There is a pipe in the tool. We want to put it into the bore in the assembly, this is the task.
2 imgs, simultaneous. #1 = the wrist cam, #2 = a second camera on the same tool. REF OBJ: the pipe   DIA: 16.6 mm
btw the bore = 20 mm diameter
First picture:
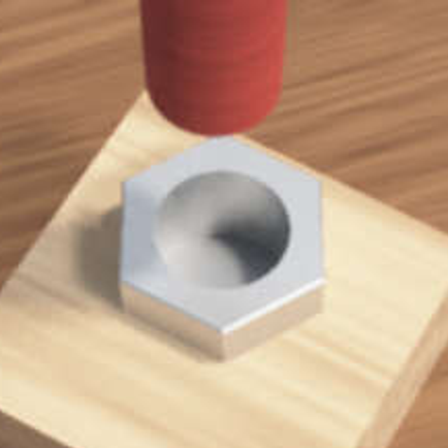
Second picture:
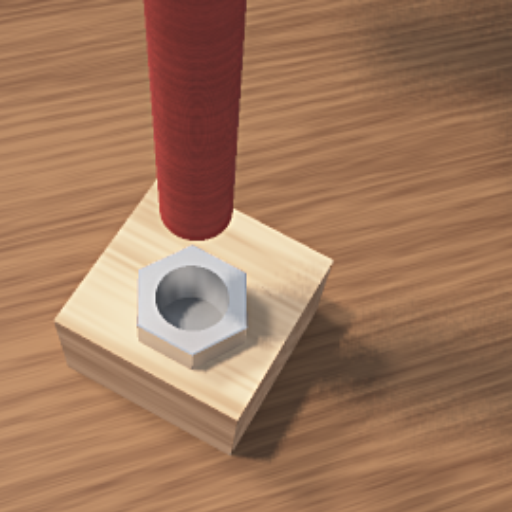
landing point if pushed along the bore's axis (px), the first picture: [220, 240]
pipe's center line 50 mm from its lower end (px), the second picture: [195, 20]
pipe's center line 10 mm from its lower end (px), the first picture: [213, 24]
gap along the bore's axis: 36 mm
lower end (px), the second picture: [196, 209]

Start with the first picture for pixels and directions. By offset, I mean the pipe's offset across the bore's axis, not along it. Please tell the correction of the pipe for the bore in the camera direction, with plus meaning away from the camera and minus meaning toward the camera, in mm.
+2 mm

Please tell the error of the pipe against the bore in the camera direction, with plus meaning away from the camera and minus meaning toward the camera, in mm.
-2 mm
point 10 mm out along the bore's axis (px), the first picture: [220, 189]
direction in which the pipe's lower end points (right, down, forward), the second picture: [-0.06, 0.33, 0.94]
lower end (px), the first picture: [213, 79]
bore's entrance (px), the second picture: [192, 297]
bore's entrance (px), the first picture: [222, 229]
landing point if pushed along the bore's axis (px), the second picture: [193, 291]
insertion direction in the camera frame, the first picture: [-0.03, 0.35, 0.94]

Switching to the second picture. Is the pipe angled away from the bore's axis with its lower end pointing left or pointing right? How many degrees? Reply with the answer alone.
right, 1 deg
